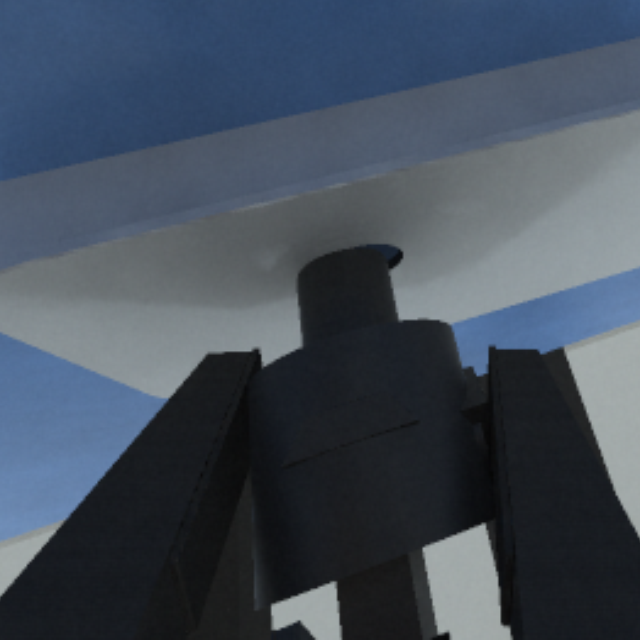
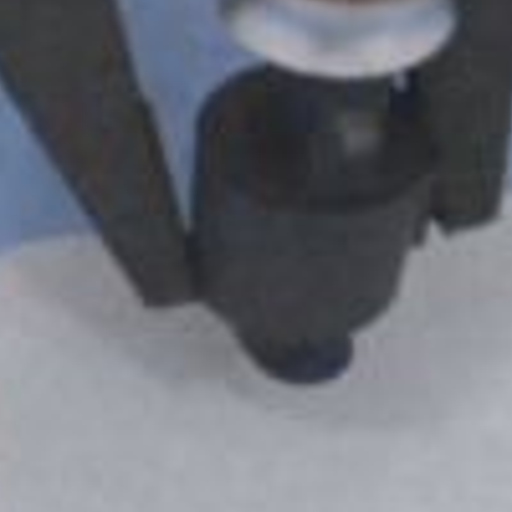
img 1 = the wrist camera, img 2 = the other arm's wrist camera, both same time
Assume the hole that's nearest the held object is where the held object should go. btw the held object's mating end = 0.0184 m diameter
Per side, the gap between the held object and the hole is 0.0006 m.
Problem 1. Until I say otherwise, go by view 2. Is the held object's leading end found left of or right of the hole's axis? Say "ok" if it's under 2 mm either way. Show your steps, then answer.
Leading end at (282, 332), hole at (300, 345)
Gap along the axis ≈ 0.7 mm
Pushed straight in, it lands at (281, 334)
Its miss has a component of 20.6 px left
Scale that way ≈ 5.43 px/mm
Offset = 20.6 / 5.43 = 3.8 mm
So: left
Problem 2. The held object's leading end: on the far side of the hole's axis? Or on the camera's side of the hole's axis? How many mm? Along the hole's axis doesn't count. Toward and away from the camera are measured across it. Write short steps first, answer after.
View 2: leading end at (282, 332), hole at (300, 345)
View 1: leading end at (342, 267), hole at (358, 265)
Let g be the gap along the axis, d the offset away from view 2's camera, and s the offset to the right in view 2
s ≈ -3.8 mm
In view 2 it looks 2.0 mm out along the axis: 0.67 g + 0.74 d + 0.01 s = 2.0
In view 1 it looks -0.4 mm out along the axis: 0.93 g - 0.36 d + 0.08 s = -0.4
Solving: g = 0.7 mm, d = 2.1 mm
So: 2.1 mm to the far side
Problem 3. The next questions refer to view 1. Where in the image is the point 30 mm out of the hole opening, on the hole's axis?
(383, 428)
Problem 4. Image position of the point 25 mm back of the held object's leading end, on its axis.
(362, 403)
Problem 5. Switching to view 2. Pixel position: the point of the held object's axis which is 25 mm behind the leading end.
(298, 233)
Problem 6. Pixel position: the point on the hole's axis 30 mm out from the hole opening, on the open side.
(320, 225)
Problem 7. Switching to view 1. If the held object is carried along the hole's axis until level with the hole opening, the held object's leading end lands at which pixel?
(341, 264)
